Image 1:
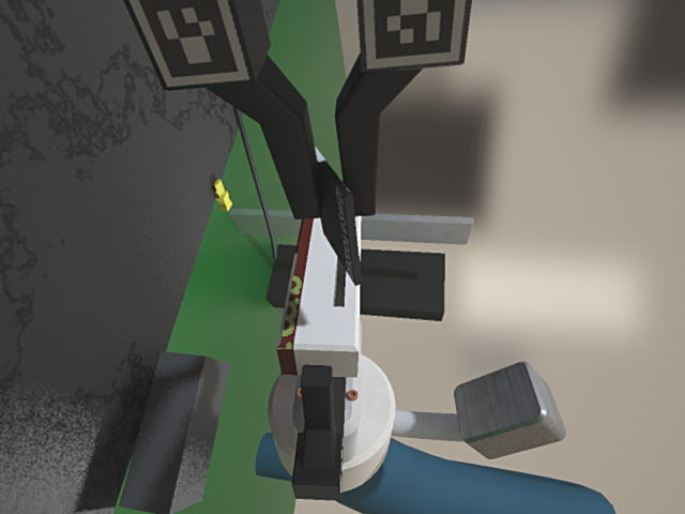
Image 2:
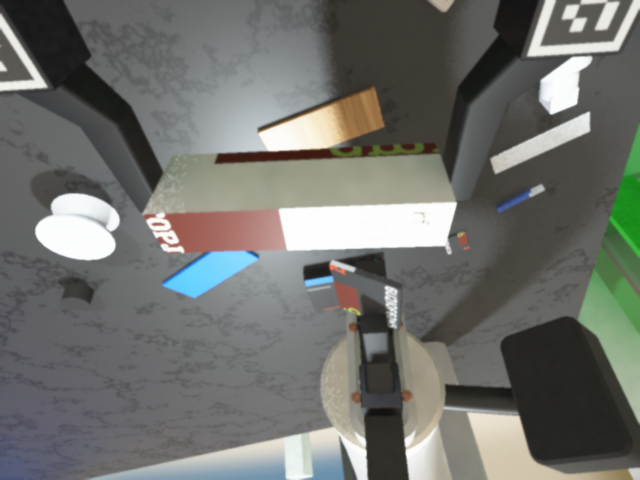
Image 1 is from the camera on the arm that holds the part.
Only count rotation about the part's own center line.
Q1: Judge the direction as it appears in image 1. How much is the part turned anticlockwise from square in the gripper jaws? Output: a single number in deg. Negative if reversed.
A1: 26
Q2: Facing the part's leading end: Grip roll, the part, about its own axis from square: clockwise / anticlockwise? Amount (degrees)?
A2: clockwise, 26°
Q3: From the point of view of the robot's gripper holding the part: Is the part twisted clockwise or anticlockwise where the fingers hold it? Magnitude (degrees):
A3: anticlockwise, 26°
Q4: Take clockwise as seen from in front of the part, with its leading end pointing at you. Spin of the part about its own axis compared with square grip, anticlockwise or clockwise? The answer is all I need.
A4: clockwise
